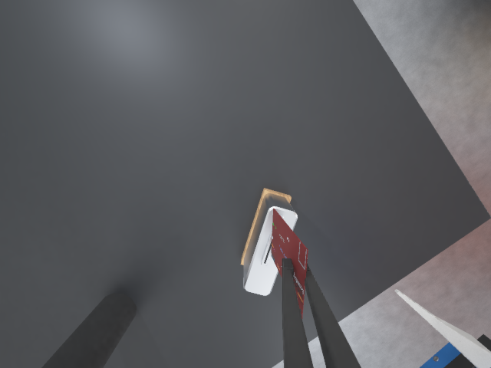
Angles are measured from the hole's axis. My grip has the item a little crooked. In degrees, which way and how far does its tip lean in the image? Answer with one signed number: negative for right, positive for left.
8°
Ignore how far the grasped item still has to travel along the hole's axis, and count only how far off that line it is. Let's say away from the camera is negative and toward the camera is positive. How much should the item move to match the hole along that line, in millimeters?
-11.1 mm
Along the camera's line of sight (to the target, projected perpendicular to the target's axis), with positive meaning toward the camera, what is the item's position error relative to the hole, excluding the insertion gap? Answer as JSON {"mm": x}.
{"mm": 11.1}
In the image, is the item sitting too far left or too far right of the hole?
Right
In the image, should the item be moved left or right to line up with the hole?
Left
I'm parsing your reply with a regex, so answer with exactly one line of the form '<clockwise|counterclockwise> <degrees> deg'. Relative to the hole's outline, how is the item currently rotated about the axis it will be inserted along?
counterclockwise 15 deg
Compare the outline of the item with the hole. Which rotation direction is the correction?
Clockwise
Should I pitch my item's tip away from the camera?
Yes.
